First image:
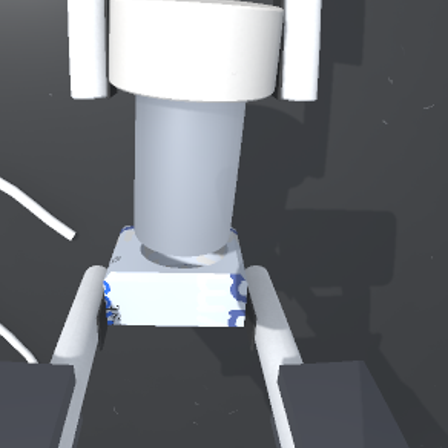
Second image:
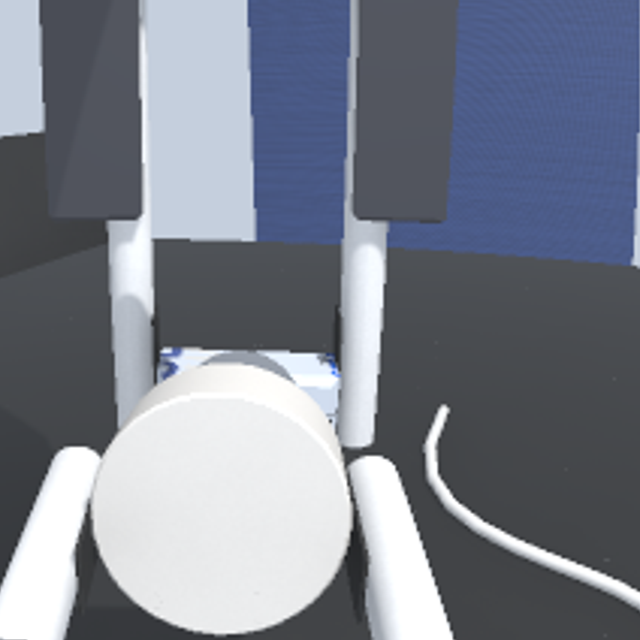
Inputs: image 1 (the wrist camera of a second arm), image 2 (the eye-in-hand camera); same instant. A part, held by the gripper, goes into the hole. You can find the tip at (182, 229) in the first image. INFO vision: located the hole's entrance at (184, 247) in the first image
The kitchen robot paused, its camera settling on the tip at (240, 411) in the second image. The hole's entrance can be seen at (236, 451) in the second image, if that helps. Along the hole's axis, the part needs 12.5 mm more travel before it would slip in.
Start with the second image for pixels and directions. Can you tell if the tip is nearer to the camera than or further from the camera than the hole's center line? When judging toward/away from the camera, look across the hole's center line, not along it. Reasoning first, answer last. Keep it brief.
The second image: tip at (240, 411), hole at (236, 451)
The first image: tip at (182, 229), hole at (184, 247)
Let g be the gap along the axis, d the offset away from the second image's camera, and s the offset to the right in the second image
s ≈ 0.8 mm
In the second image it looks -8.2 mm out along the axis: 0.44 g + 0.9 d = -8.2
In the first image it looks 4.7 mm out along the axis: 0.9 g + 0.43 d - 0.01 s = 4.7
Solving: g = 12.5 mm, d = -15.2 mm
So: nearer

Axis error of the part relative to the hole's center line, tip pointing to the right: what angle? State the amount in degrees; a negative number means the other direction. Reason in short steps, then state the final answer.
Tip at (240, 411)
50 mm back along its center line: (222, 501)
If it were straight, that would be at (240, 542)
The difference has a component of 17.7 px to the left
At about 6.74 px/mm, that's 17.7 / 6.74 = 2.6 mm
Its rear end leans asin(2.6 / 50) = 3° that way, so its tip points to the right
So: 3

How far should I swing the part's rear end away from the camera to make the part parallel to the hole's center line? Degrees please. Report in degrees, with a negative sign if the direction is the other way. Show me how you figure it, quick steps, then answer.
Tip at (240, 411)
50 mm back along its center line: (222, 501)
If it were straight, that would be at (240, 542)
The difference has a component of 39.0 px nearer to the camera
At about 5.81 px/mm, that's 39.0 / 5.81 = 6.7 mm
Its rear end leans asin(6.7 / 50) = 8° that way, so its tip points further from the camera
So: 8
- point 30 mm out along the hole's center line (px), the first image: (184, 150)
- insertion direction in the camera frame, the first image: [0.00, 0.90, 0.44]
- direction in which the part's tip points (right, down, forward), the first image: [-0.05, 0.83, 0.55]
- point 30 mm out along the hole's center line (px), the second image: (235, 520)
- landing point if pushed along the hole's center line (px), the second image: (240, 388)
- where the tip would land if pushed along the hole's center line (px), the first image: (181, 271)
